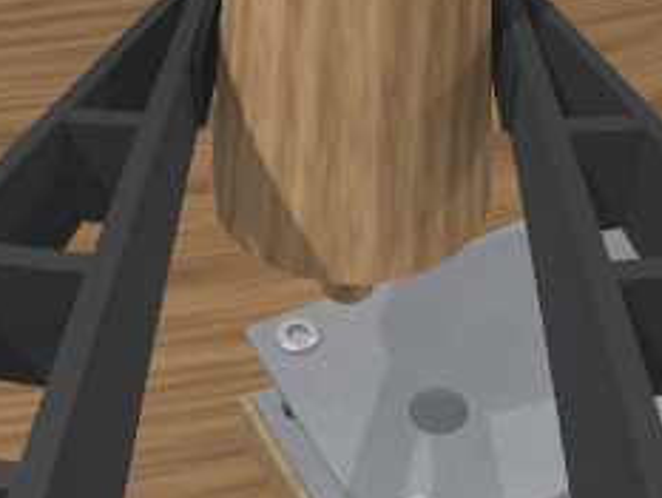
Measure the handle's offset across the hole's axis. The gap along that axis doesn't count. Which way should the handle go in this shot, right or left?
It should go right.
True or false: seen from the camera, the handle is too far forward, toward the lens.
False
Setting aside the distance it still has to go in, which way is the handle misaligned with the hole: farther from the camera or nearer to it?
Farther
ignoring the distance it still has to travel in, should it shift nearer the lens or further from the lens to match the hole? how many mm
nearer the lens, 1.6 mm
